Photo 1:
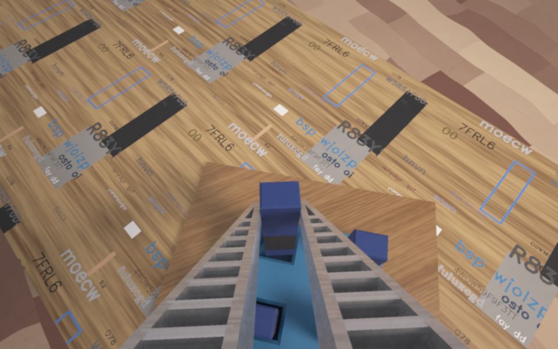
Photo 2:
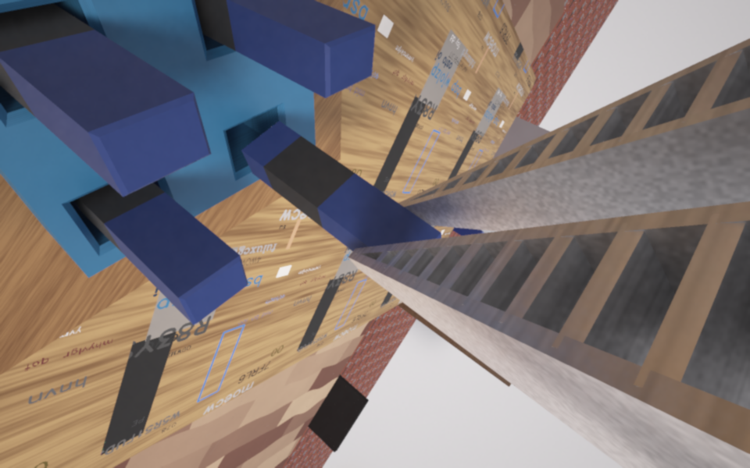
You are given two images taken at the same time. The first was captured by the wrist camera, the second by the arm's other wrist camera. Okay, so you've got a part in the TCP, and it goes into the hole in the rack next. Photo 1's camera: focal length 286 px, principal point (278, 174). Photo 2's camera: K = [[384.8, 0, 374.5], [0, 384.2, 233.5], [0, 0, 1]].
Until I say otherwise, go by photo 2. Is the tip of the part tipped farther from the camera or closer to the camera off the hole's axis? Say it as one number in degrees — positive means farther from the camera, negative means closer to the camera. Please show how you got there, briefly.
If it were straight, the part would be seen about 48° from end-on
It's seen about 52° from end-on
Its tail end leans 52 - 48 = 4° farther from the camera, so its tip points closer to the camera
Final answer: -4

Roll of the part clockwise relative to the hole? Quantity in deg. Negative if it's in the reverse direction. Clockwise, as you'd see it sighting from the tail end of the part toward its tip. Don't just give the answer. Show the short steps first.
Across its tip, its midline runs from (247, 159) to (280, 133)
Matched to the hole, that would run from (246, 155) to (280, 137)
So it's rolled about 14° counterclockwise
Final answer: -14

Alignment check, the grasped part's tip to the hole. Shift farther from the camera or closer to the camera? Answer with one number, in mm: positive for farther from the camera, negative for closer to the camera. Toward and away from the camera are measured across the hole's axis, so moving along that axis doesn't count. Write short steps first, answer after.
Photo 2: tip at (264, 146), hole at (259, 141)
Photo 1: tip at (279, 245), hole at (277, 244)
Let g be the gap along the axis, d the offset away from photo 2's camera, and s the offset downward in photo 2
s ≈ 0.5 mm
In photo 2 it looks 2.2 mm out along the axis: 0.73 g + 0.68 d = 2.2
In photo 1 it looks -0.6 mm out along the axis: 0.22 g + 0.9 d + 0.39 s = -0.6
Solving: g = 5.0 mm, d = -2.1 mm
Final answer: 2.1

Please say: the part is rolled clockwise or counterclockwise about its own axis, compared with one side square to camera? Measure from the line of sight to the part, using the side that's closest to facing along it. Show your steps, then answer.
Across its tip, its midline runs from (247, 159) to (280, 133)
Square to the camera, that would run from (251, 164) to (276, 128)
So it's rolled about 23° clockwise
Final answer: Clockwise

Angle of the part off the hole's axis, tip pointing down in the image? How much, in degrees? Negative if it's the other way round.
-3

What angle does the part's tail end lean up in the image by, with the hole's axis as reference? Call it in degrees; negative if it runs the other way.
-3
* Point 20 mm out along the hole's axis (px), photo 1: (276, 237)
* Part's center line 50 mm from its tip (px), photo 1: (279, 216)
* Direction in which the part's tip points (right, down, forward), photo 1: [0.00, 0.52, 0.86]
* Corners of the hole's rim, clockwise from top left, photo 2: (228, 132), (280, 108), (285, 149), (238, 174)
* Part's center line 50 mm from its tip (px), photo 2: (362, 218)
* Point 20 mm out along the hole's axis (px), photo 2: (294, 164)
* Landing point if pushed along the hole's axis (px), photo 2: (255, 140)
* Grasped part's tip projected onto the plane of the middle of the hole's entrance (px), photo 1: (279, 247)
